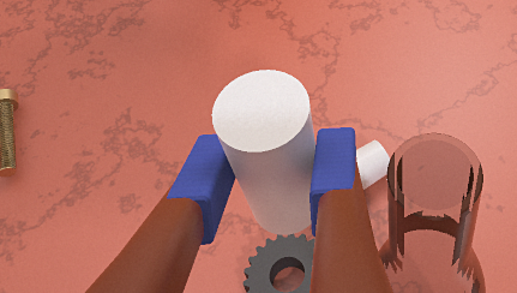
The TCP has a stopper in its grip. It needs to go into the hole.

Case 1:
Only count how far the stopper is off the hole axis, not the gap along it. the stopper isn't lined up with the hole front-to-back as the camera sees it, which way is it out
forward, toward the camera
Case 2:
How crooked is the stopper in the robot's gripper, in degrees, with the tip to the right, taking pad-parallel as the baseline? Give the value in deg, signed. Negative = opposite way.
1
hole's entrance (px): [435, 173]
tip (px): [287, 201]
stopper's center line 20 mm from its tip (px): [274, 155]
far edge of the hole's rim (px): [429, 140]
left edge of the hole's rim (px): [396, 177]
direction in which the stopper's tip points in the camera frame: [0.04, 0.67, 0.74]
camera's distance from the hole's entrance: 17.1 cm
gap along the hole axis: 1.3 mm
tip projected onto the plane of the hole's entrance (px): [288, 203]
